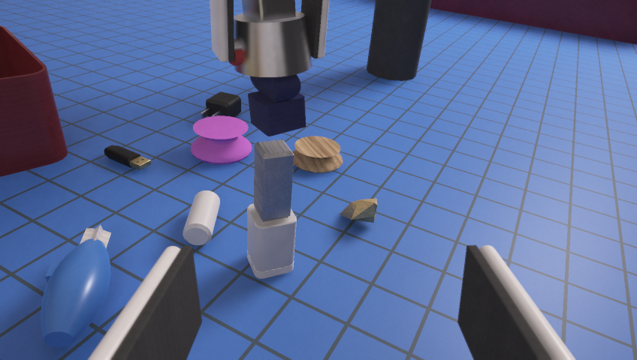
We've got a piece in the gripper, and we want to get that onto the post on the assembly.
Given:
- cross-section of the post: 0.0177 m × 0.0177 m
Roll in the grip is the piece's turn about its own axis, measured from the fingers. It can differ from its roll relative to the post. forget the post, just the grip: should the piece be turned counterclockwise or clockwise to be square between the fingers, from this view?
clockwise

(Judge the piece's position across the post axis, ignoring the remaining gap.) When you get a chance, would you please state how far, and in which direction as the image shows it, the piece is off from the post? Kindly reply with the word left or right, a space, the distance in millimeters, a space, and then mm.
right 1.8 mm

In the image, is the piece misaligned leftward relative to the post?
No

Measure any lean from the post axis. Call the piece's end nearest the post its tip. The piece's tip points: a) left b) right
b

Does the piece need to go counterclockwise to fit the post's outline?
No

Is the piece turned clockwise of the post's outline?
No.

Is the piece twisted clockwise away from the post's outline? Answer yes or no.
No

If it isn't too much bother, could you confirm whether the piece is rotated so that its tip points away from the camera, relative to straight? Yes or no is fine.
No

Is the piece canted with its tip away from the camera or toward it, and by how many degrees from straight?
Tip toward the camera, 2°
